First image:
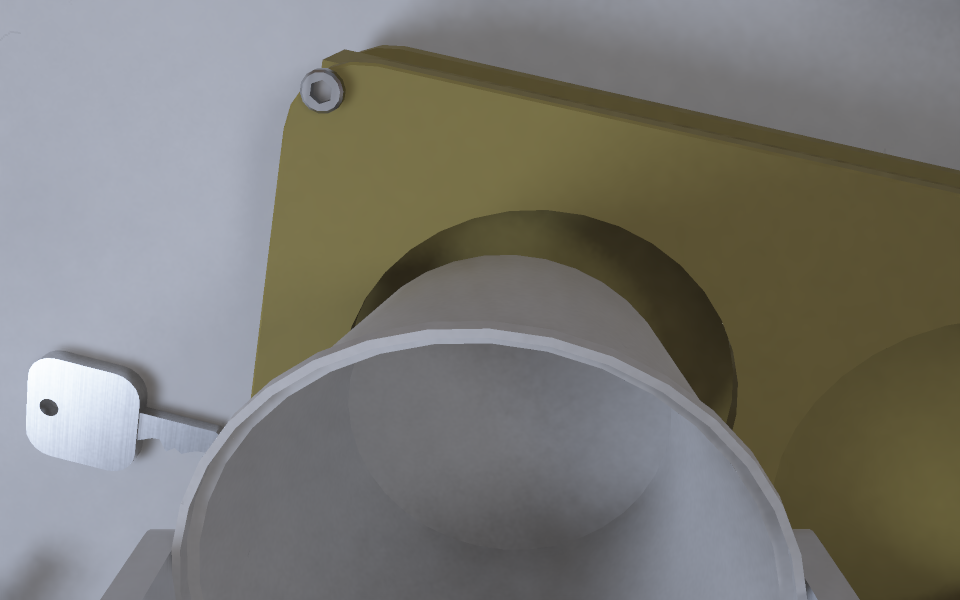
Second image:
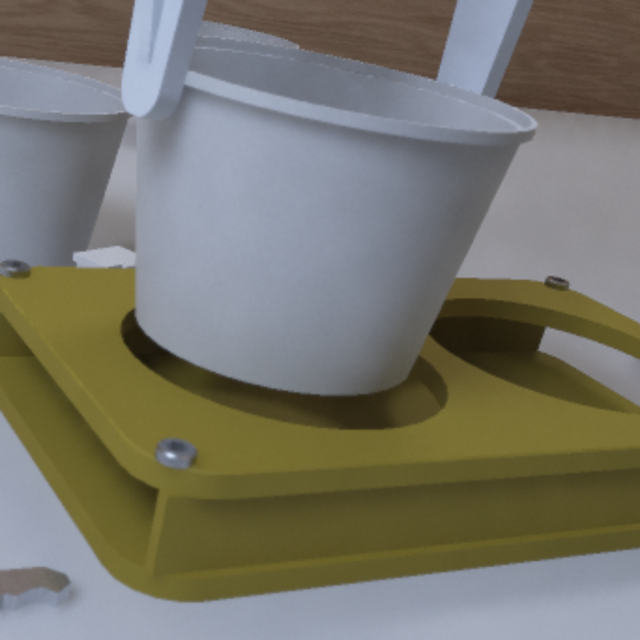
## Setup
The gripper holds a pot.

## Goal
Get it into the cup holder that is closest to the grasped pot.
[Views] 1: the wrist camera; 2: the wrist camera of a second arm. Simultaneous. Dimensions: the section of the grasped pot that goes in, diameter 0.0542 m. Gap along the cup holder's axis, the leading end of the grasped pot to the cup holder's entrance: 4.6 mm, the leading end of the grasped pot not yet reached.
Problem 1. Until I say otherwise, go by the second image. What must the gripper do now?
It's lined up and straight, so push it straight in.
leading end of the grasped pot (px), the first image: x=507, y=412
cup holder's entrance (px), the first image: x=535, y=400
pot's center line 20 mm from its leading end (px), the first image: x=498, y=480
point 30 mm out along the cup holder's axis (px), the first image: x=527, y=503
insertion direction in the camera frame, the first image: [0.10, -0.37, 0.93]
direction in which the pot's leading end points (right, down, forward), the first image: [0.10, -0.37, 0.93]
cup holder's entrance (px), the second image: x=284, y=353
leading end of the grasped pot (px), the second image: x=273, y=334
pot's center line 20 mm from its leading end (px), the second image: x=296, y=234
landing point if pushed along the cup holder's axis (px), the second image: x=268, y=356
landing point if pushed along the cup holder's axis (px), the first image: x=509, y=399
